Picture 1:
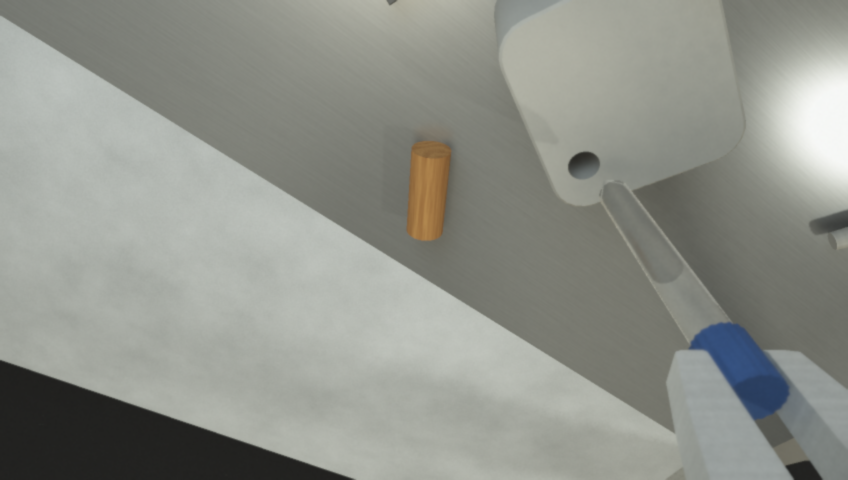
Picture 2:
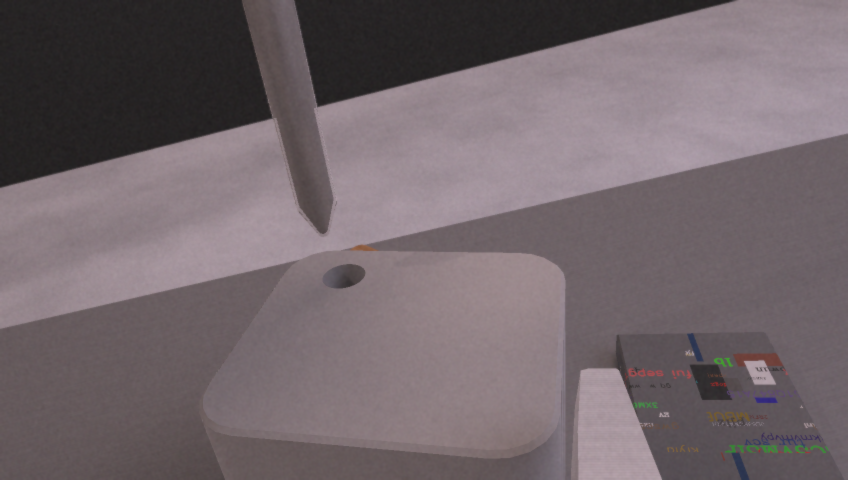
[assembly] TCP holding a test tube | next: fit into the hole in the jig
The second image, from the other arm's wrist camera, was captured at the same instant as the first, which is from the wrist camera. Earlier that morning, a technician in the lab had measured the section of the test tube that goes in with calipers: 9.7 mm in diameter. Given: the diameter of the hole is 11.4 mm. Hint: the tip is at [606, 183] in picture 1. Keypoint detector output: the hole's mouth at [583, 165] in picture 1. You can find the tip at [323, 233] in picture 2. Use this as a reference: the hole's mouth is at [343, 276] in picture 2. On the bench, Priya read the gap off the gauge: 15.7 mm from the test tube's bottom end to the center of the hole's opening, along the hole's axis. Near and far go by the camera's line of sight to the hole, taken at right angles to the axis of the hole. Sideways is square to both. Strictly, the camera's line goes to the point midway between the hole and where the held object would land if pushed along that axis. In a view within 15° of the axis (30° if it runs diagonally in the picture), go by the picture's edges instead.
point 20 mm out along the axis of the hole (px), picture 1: [593, 193]
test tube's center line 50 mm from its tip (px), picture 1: [662, 263]
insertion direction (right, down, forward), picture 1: [0.08, -0.57, 0.82]
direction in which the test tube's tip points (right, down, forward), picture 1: [0.00, -0.50, 0.86]
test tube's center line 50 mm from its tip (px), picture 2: [275, 31]
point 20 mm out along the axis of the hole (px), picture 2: [329, 208]
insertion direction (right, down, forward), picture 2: [0.11, 0.86, 0.50]
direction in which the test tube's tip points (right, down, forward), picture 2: [0.10, 0.80, 0.59]
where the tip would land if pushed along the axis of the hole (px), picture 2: [335, 286]
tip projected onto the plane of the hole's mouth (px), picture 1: [598, 161]

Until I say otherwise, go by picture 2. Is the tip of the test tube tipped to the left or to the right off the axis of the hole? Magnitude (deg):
right, 1°

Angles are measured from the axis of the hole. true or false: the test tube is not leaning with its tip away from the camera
false

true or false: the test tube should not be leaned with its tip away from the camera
true

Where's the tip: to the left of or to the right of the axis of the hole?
left

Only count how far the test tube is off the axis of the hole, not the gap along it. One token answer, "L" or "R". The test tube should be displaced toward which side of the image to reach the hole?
R

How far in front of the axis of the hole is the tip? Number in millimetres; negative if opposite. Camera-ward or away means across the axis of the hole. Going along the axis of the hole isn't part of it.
4.3
